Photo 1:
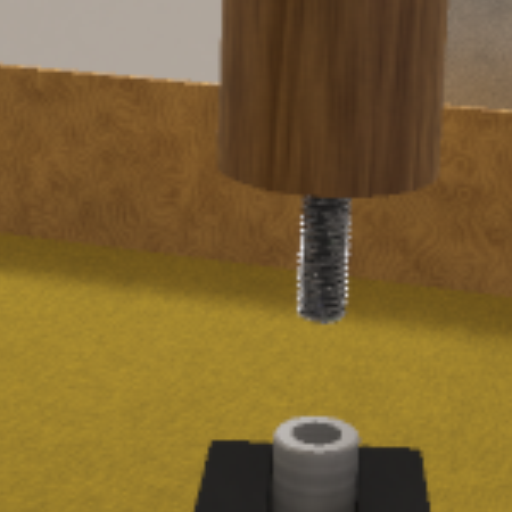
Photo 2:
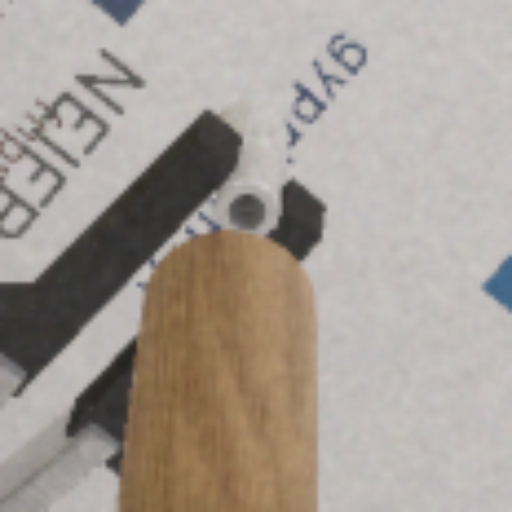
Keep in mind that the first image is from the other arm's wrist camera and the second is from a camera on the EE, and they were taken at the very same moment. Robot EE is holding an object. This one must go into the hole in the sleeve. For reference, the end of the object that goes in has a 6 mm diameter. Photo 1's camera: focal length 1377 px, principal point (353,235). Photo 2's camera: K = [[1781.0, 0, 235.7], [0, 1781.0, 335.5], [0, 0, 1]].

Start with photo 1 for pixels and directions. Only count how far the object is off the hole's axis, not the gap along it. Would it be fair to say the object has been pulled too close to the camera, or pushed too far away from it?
pulled
